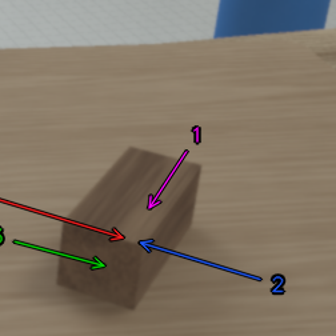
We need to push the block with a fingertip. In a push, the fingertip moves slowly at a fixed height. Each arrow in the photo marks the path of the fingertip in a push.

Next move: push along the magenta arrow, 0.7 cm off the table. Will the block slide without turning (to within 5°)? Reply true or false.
true
